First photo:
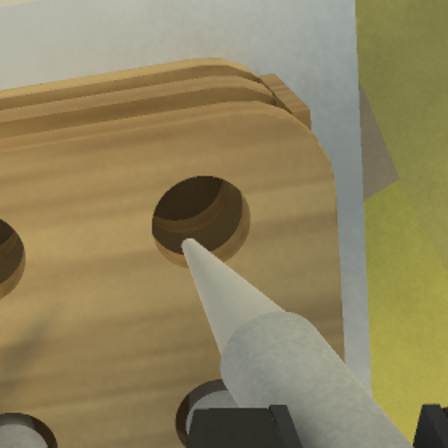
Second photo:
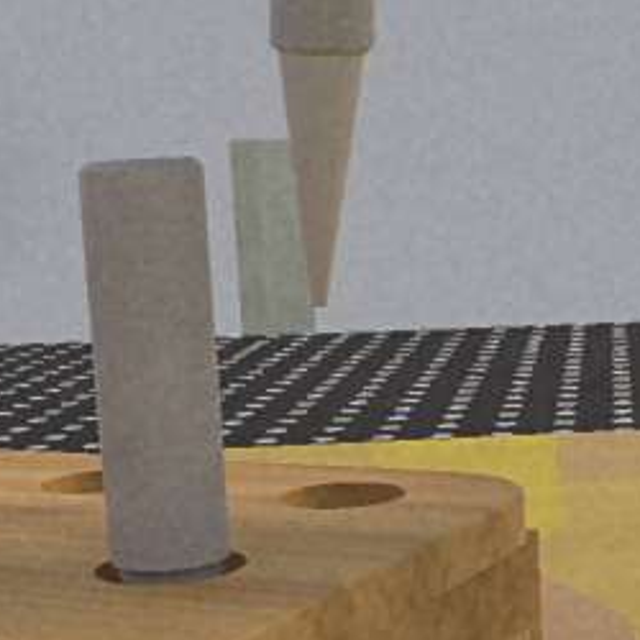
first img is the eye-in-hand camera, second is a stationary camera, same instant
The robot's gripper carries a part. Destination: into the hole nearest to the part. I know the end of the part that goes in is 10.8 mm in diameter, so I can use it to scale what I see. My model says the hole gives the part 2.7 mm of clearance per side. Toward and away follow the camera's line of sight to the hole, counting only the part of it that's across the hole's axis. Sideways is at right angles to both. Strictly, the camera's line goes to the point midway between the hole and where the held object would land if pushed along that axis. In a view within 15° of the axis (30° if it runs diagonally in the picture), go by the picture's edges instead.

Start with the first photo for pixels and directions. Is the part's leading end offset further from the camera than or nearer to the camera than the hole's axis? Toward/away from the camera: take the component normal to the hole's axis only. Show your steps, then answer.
The first photo: tip at (188, 245), hole at (201, 223)
The second photo: tip at (318, 305), hole at (341, 495)
Let g be the gap along the axis, d the offset away from the first photo's camera, and s the offset to the right in the first photo
s ≈ -3.1 mm
In the first photo it looks 2.0 mm out along the axis: 0.39 g + 0.92 d + 0.02 s = 2.0
In the second photo it looks 24.2 mm out along the axis: 0.98 g - 0.2 d - 0.04 s = 24.2
Solving: g = 23.0 mm, d = -7.5 mm
Final answer: nearer

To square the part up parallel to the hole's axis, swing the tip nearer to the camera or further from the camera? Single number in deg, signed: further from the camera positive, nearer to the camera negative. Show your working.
If it were straight, the part would be seen about 24° from end-on
It's seen about 31° from end-on
Its back end leans 31 - 24 = 7° further from the camera, so its tip points nearer to the camera
Final answer: 7

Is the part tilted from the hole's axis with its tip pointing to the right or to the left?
left
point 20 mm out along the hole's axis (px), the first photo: (225, 270)
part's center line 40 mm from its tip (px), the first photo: (294, 390)
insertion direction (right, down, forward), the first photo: [-0.05, -0.41, 0.91]
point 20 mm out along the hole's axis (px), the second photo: (332, 335)
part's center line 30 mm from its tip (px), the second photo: (321, 64)
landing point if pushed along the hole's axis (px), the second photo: (329, 483)
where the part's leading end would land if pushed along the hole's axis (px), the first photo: (164, 192)
